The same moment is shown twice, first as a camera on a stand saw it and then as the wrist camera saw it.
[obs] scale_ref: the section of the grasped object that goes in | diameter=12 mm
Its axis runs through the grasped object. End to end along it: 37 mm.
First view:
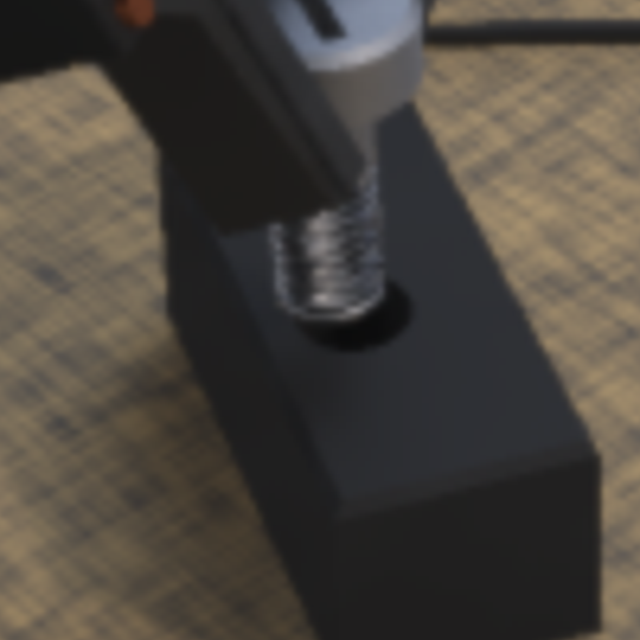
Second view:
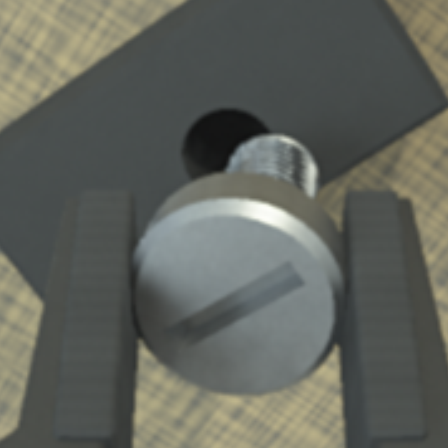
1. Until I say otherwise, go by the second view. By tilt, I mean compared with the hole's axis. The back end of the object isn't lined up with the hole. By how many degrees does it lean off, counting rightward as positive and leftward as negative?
-6°
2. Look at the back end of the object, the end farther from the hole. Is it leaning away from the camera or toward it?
Away
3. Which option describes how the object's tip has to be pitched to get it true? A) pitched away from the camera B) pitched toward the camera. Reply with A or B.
A
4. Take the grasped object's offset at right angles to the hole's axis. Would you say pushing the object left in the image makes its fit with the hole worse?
No
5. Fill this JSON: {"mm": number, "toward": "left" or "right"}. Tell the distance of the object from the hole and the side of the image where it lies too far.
{"mm": 6.3, "toward": "right"}
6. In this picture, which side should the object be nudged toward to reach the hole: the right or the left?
It should be nudged toward the left.
